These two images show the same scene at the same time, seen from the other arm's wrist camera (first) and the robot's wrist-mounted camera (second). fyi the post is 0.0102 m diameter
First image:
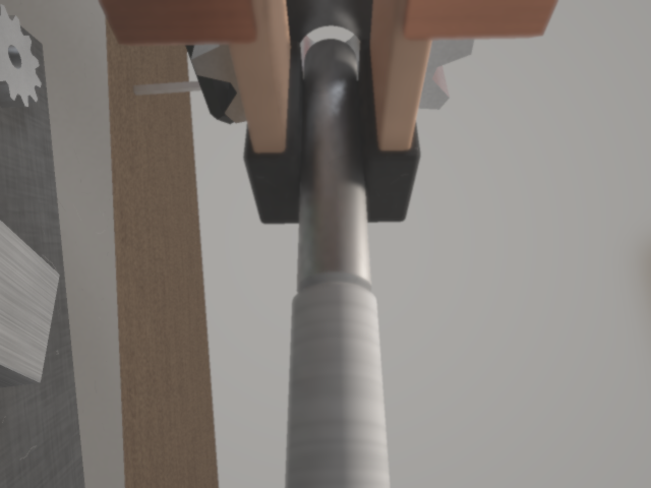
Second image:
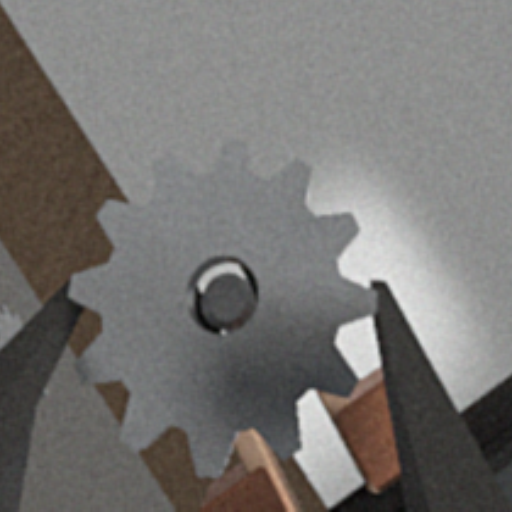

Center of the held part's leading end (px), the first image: (330, 57)

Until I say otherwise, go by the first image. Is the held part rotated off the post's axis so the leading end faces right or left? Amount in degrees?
0°
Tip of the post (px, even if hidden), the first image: (330, 57)
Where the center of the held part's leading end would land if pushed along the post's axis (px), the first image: (330, 57)
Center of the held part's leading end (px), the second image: (227, 299)
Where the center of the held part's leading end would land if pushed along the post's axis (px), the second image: (227, 299)

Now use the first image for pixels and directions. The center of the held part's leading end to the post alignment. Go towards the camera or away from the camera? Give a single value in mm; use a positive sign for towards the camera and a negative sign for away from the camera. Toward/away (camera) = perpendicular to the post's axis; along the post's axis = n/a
0.0

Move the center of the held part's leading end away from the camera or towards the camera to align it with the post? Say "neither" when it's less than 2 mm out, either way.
neither
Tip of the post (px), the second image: (227, 299)
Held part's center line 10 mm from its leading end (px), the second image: (223, 295)
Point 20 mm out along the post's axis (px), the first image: (329, 1)
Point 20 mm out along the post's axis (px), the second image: (218, 291)
